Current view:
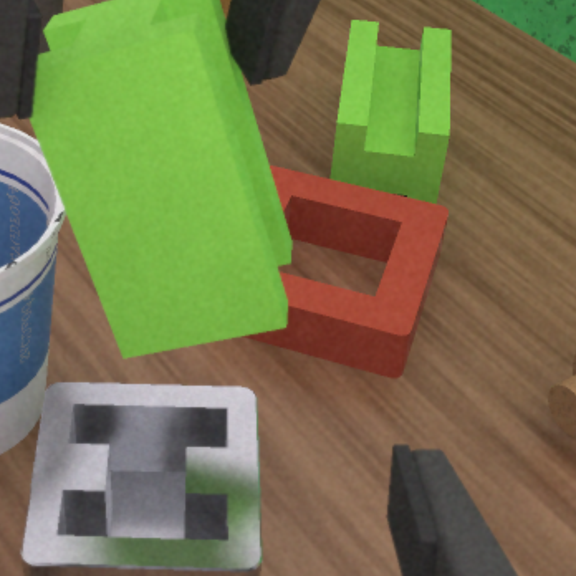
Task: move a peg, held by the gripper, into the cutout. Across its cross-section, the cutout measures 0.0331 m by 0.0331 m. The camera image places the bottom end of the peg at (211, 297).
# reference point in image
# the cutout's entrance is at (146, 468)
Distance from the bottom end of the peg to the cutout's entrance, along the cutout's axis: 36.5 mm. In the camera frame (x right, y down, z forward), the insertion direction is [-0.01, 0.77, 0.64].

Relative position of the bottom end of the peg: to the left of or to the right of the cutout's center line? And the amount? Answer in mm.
right, 12 mm
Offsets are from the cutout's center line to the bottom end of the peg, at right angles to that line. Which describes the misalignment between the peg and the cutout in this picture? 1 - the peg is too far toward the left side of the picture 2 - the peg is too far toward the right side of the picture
2
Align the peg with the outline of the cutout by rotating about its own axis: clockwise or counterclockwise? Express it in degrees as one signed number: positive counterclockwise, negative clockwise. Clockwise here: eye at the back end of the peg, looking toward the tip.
4
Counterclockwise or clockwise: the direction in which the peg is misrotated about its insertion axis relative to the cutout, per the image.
clockwise
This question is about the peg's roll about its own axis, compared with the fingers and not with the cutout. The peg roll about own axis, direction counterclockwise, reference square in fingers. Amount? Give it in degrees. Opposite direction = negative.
-32
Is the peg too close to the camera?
No.
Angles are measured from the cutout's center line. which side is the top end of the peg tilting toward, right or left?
left
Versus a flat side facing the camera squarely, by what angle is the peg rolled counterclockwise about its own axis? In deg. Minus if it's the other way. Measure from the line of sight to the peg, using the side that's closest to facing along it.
-15
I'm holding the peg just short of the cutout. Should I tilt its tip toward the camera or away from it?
Away from the camera.
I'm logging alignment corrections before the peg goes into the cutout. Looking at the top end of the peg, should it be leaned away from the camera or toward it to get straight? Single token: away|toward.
toward
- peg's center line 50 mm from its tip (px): (130, 59)
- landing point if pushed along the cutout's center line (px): (206, 421)
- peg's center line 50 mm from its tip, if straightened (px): (219, 78)
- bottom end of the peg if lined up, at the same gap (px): (144, 343)
